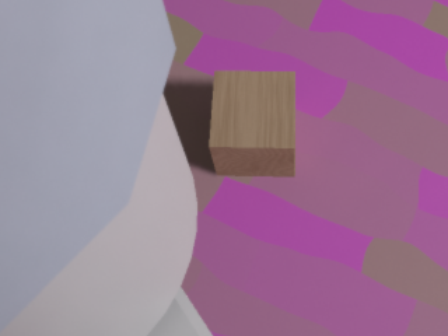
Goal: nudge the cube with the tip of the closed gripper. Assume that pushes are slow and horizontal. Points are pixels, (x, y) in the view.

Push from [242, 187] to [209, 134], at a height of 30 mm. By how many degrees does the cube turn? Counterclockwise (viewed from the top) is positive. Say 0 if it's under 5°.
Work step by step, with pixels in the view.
In the view, it goes mostly up.
The center of mass is at [255, 124]. Projected to the push's height, it's at [254, 113].
The push's line passes left of the center of mass.
Pushing up, left of the center of mass, turns it clockwise.
Answer: -32
